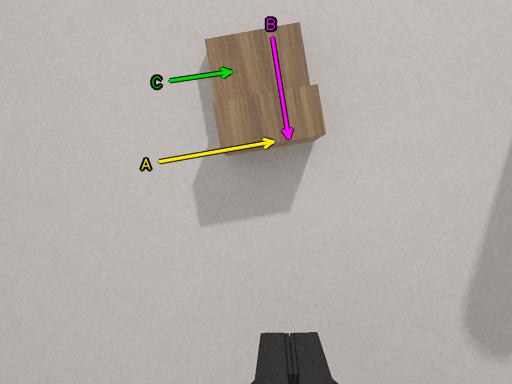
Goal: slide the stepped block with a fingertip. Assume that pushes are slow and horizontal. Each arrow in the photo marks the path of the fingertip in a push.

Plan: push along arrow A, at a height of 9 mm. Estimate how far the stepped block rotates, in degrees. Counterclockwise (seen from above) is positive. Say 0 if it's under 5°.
36
